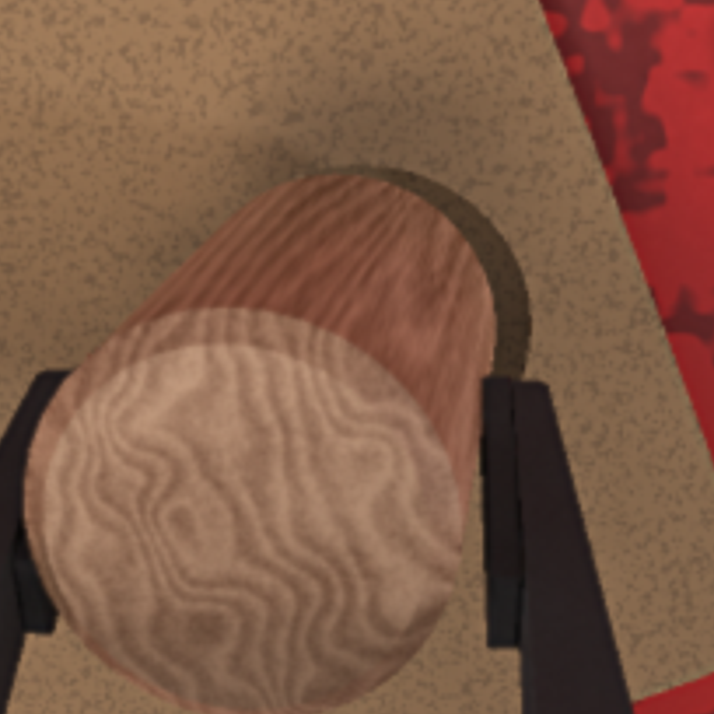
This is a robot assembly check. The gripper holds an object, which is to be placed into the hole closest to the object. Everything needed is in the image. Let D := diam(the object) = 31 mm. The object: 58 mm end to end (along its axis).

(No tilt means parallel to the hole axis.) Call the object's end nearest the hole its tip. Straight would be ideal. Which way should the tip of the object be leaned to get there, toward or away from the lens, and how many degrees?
Toward the lens, 5°
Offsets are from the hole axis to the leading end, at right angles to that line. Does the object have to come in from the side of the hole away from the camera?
No
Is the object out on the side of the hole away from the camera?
No
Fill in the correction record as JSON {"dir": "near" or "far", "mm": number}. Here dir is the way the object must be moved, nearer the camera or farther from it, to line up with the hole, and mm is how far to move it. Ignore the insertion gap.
{"dir": "far", "mm": 4.4}
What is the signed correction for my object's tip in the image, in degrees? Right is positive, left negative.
-5°
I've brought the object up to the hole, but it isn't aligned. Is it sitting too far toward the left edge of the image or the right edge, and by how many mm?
The left edge, 2.1 mm
